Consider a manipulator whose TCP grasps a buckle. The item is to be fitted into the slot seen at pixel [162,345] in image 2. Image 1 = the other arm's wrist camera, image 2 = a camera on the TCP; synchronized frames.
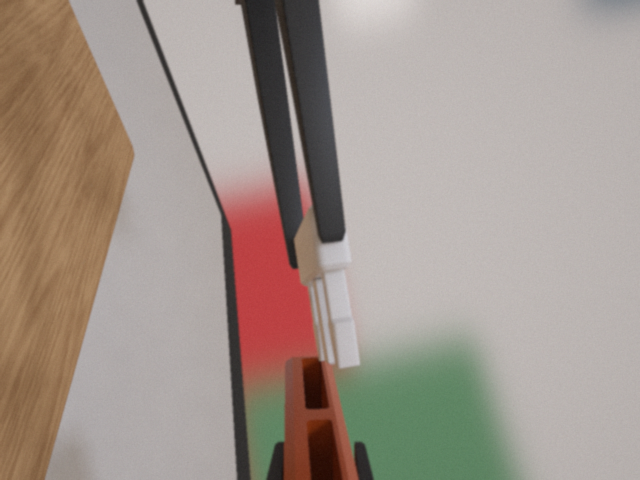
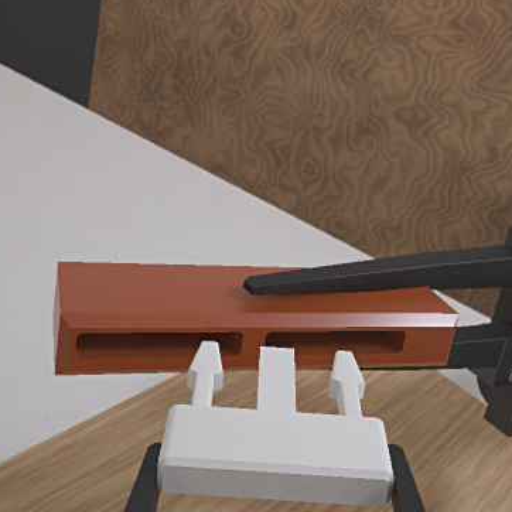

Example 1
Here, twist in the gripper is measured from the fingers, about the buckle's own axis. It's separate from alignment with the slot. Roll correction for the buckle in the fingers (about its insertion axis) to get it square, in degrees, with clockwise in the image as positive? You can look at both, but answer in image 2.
-4°

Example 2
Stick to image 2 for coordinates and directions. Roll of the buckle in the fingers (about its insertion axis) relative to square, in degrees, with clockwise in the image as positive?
4°

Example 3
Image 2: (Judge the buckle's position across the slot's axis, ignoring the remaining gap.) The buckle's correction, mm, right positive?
-22 mm

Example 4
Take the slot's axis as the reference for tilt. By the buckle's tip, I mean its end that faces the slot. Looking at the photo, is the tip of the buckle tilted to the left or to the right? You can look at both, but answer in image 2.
To the right.

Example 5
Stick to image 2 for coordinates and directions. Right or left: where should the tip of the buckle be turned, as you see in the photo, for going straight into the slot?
left

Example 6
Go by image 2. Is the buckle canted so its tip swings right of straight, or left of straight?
Right

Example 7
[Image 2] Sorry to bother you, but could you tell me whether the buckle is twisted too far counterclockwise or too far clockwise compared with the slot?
Counterclockwise

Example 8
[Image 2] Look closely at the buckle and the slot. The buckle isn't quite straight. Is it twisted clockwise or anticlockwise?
anticlockwise
